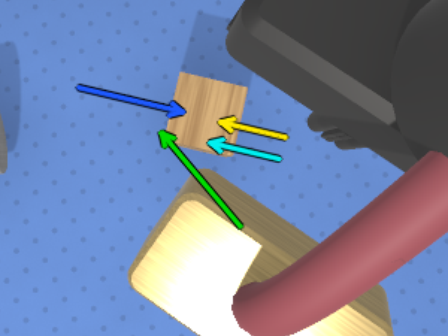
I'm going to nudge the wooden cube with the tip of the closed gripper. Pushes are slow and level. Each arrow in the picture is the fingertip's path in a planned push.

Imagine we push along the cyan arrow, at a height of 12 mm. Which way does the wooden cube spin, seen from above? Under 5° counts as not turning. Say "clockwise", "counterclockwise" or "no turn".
clockwise
